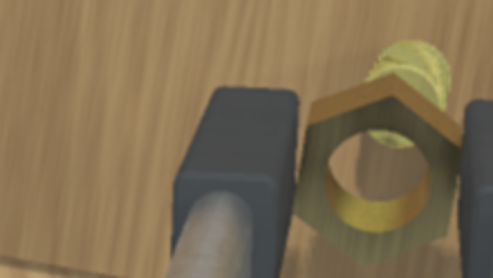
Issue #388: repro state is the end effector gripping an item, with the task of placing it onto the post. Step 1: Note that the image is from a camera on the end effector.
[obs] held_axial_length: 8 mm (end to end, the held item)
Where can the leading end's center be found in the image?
[379, 154]
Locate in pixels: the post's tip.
[399, 107]
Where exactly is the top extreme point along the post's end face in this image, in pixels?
[399, 65]
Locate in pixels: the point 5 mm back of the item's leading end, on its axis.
[378, 170]
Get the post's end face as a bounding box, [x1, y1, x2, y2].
[357, 65, 442, 148]
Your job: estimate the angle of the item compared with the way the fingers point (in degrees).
0°
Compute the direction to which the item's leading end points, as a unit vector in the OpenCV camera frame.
[-0.07, -0.19, 0.98]
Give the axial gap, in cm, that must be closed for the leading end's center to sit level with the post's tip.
Hard to tell from nearly end-on: about 0.9 to 2.7 cm. A side view would help.
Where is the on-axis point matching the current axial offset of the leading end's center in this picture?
[390, 130]
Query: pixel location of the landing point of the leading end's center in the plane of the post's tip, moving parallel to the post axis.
[389, 129]
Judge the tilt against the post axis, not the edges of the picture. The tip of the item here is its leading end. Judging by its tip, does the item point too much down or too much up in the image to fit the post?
up
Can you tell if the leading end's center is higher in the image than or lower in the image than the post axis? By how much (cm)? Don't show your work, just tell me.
lower, 0.3 cm
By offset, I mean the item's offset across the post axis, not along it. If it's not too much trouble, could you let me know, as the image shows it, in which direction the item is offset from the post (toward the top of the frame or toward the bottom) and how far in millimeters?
Toward the bottom of the frame, 3 mm
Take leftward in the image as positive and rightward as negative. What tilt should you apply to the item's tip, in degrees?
-5°
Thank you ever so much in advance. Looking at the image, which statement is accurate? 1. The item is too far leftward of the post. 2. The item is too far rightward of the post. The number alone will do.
1
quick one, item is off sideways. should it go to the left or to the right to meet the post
to the right
